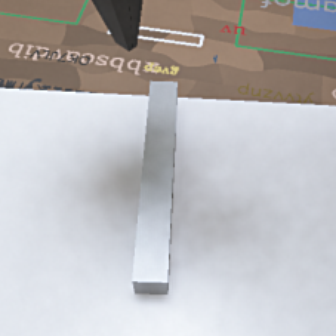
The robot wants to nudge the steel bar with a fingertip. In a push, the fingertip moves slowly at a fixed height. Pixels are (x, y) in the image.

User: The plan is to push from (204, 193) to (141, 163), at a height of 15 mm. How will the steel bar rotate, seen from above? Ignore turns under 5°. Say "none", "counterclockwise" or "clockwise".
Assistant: none
